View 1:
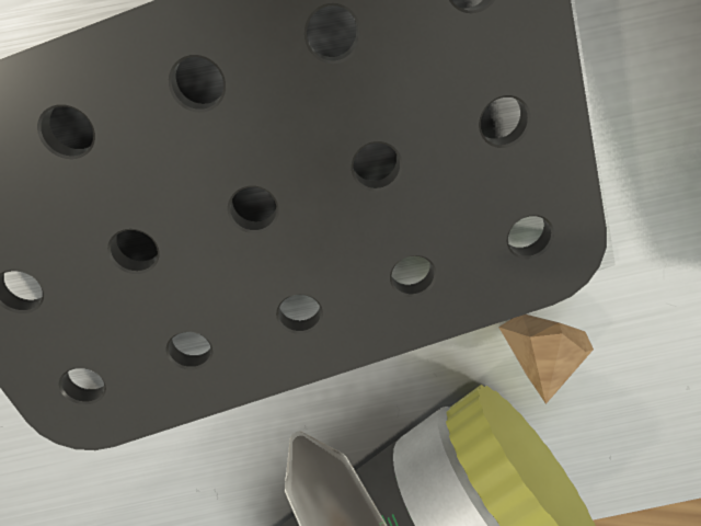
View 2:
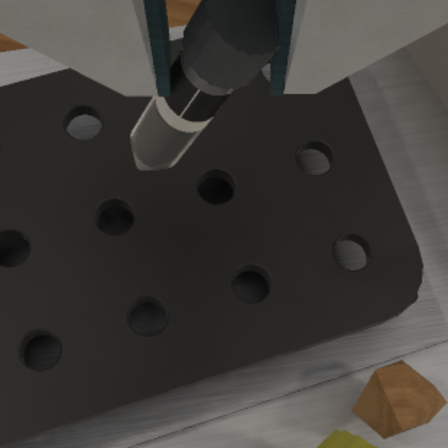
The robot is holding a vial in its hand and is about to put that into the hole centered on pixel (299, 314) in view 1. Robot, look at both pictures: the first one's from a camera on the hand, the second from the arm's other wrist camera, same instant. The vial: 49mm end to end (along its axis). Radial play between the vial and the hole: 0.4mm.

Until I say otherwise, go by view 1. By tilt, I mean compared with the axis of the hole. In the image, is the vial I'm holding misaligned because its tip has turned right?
No

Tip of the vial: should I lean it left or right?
Right.

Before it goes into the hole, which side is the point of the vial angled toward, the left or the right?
It's angled toward the left.

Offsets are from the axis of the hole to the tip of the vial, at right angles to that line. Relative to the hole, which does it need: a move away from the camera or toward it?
away

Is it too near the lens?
Yes
